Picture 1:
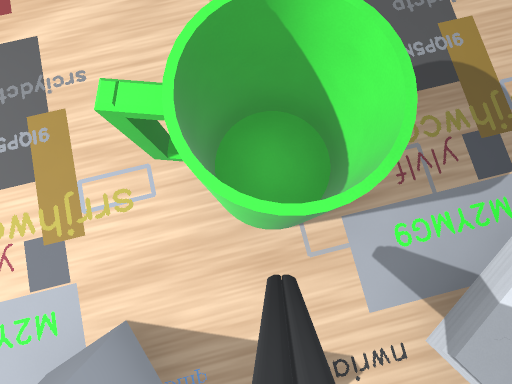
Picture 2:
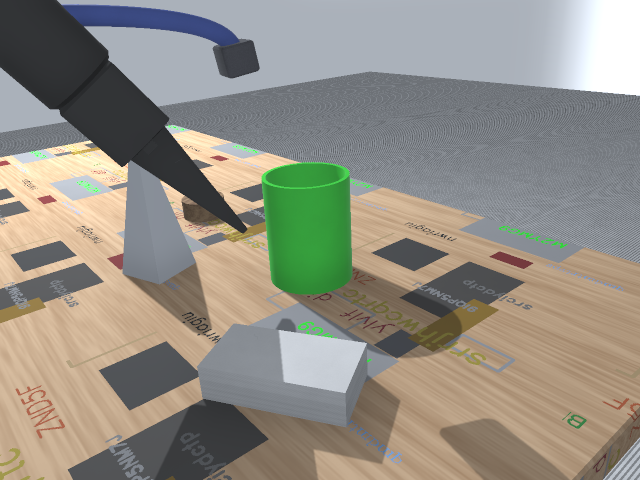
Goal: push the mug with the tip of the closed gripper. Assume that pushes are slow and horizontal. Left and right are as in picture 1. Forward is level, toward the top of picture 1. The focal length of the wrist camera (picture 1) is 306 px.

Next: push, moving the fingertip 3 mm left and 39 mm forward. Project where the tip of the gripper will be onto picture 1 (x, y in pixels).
[273, 183]

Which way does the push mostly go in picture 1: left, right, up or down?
up

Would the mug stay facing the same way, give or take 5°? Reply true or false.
true
